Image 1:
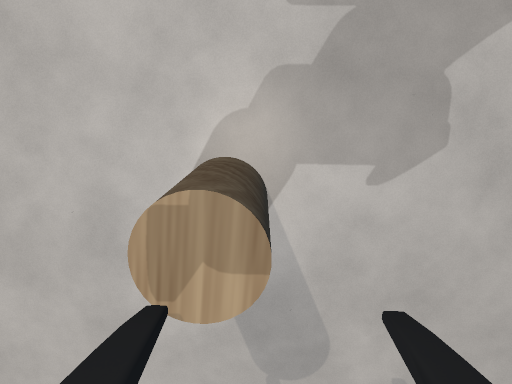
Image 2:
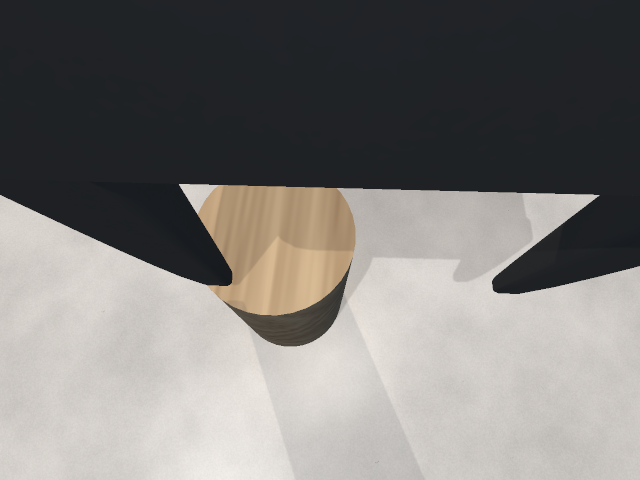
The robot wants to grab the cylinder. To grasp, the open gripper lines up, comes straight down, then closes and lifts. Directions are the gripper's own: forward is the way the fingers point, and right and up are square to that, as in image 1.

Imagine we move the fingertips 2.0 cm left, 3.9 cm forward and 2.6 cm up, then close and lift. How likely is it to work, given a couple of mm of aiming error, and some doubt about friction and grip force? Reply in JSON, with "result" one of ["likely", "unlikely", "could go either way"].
{"result": "could go either way"}
